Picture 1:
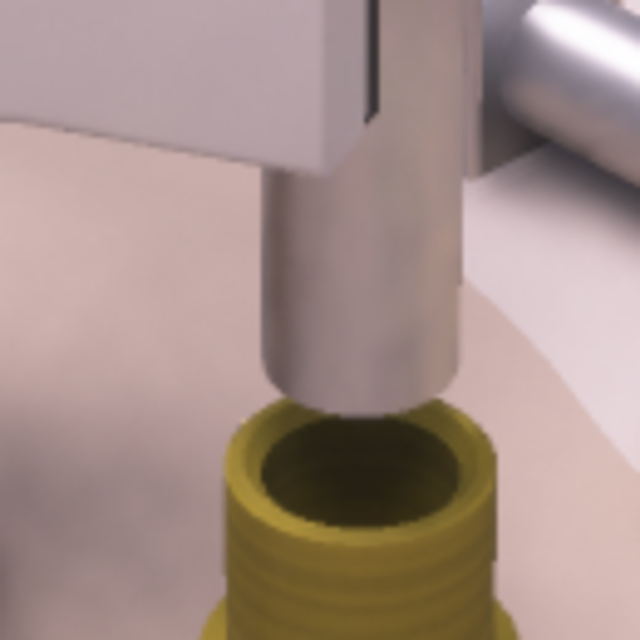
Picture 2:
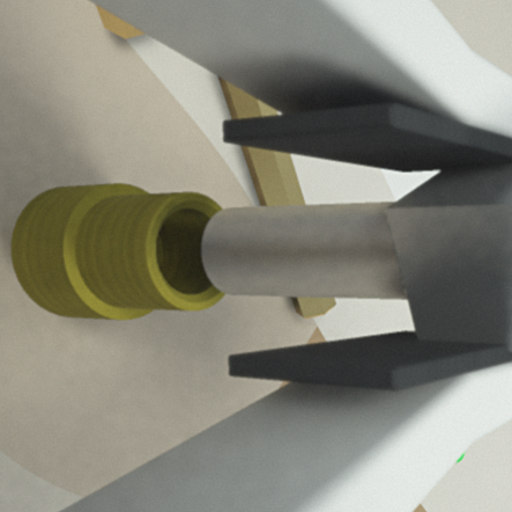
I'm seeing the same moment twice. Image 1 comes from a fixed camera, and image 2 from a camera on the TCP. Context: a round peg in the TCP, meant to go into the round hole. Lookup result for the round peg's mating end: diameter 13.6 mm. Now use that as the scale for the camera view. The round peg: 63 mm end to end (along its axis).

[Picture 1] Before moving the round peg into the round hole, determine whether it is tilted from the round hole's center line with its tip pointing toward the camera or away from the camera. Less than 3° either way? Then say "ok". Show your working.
If it were straight, the round peg would be seen about 56° from end-on
It's seen about 56° from end-on
Its back end leans 56 - 56 = 0°
Final answer: ok
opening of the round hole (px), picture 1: [361, 458]
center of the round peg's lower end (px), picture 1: [360, 358]
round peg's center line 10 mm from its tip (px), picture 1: [361, 235]
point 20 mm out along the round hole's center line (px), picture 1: [362, 213]
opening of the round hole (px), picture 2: [196, 251]
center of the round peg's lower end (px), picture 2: [234, 251]
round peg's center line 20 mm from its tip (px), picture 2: [338, 251]
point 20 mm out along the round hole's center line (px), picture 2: [293, 251]
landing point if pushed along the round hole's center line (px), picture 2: [196, 251]
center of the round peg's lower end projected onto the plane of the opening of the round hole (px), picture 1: [360, 458]
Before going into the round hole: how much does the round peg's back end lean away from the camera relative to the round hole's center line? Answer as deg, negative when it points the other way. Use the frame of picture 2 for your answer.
0
